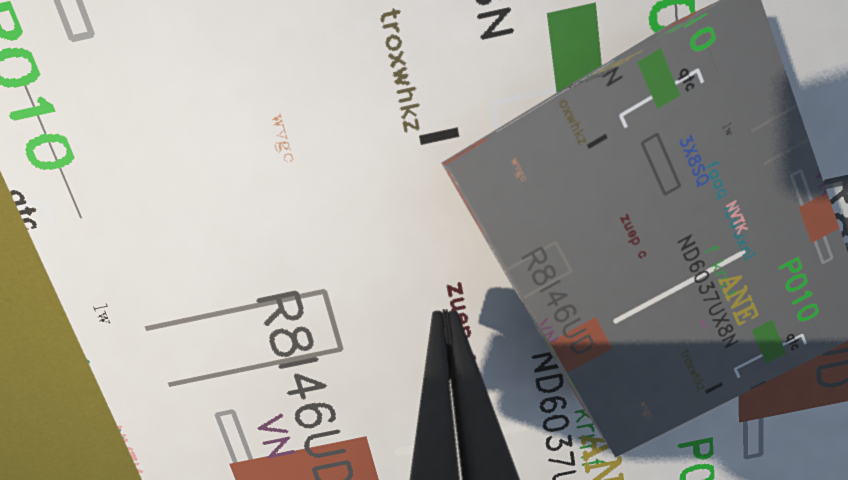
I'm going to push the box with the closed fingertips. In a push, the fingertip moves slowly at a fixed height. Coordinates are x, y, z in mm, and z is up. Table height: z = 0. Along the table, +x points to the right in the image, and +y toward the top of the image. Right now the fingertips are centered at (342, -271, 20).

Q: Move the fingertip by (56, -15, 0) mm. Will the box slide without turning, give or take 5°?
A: No
